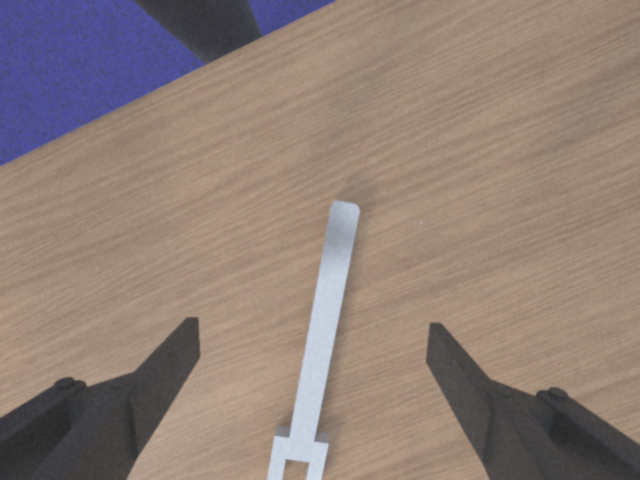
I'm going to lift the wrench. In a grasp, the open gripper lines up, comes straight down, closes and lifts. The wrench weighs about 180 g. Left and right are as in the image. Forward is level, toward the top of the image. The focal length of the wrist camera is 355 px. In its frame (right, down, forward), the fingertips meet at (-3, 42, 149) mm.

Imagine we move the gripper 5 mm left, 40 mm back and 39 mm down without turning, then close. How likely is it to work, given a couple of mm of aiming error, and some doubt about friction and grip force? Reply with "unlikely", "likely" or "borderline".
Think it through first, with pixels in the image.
Open fingertips: (219, 370) and (392, 374)
Their height above the table: 5 mm
Way in: clear.
The fingers overlap it by 3 mm from their tips.
Width at the pads: 16 mm
Once gripped, the pads press on it head-on.
Weight: about 180 g
Center of mass: (314, 366), 3 mm horizontally from the middle of where it's gripped
The pads can hold that.
Answer: likely

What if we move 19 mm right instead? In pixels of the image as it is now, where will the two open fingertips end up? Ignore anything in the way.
(245, 337) and (472, 342)

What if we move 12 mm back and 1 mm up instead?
(200, 366) and (426, 371)

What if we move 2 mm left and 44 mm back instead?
(201, 428) and (416, 433)

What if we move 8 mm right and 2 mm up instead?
(217, 339) and (448, 344)

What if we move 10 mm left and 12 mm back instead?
(177, 363) and (401, 367)

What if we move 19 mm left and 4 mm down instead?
(158, 333) and (380, 338)

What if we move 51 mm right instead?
(320, 337) and (547, 342)

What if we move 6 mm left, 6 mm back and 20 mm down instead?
(201, 330) and (401, 334)
